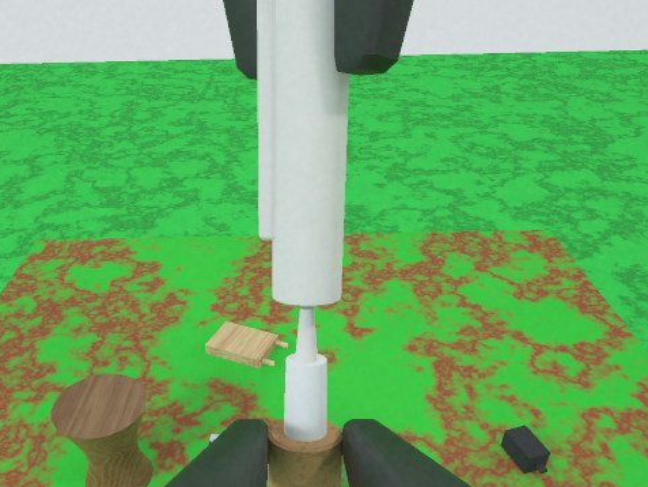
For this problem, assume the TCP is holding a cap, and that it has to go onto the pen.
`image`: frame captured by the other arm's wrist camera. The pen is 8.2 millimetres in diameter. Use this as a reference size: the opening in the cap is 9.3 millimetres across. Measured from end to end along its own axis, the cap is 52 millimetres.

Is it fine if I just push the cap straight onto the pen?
Yes. It's lined up and straight, so guide it straight on.

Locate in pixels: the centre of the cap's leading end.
[306, 298]

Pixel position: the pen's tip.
[307, 307]

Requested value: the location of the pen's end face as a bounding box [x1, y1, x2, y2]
[300, 306, 314, 309]

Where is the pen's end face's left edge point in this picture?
[300, 307]

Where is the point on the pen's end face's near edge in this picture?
[307, 309]

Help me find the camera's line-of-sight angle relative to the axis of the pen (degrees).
75

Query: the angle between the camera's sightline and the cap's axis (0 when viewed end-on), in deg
76

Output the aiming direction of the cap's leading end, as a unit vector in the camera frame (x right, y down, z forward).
[0.00, 0.95, 0.31]

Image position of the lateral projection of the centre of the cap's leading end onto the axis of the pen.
[307, 298]

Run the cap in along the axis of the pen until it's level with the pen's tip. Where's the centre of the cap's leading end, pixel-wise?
[306, 307]
